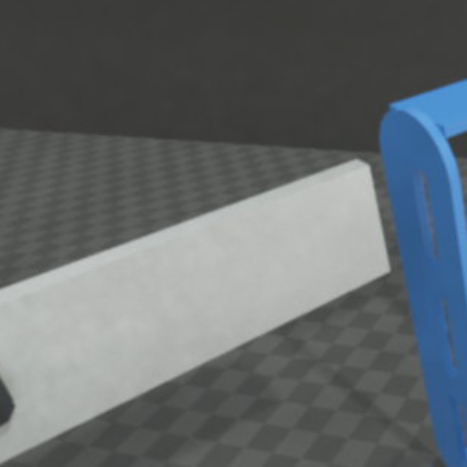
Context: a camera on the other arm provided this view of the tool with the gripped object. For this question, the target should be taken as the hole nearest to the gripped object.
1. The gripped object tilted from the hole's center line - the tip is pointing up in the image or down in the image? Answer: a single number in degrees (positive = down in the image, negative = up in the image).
0

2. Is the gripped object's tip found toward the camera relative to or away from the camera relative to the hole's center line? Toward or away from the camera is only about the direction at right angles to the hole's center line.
toward

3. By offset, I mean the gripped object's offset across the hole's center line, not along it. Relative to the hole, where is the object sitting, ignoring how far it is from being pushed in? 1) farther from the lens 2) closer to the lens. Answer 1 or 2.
2

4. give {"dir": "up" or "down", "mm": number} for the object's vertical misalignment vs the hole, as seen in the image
{"dir": "up", "mm": 6}

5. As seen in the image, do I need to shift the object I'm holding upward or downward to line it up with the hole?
downward

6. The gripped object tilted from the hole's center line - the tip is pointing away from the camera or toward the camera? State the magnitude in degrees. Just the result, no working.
0°

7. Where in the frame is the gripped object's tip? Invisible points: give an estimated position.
(374, 216)

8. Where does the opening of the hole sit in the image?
(425, 220)

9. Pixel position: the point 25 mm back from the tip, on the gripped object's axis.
(271, 260)

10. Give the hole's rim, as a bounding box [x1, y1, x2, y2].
[410, 166, 440, 272]

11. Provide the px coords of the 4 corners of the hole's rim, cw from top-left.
(410, 166), (424, 173), (440, 272), (426, 263)

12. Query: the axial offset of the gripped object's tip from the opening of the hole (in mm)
15 mm

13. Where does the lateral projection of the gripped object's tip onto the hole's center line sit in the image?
(373, 244)

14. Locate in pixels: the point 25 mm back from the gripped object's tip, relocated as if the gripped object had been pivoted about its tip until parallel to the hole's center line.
(271, 260)

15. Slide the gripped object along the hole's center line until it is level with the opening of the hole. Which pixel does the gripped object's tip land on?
(428, 193)
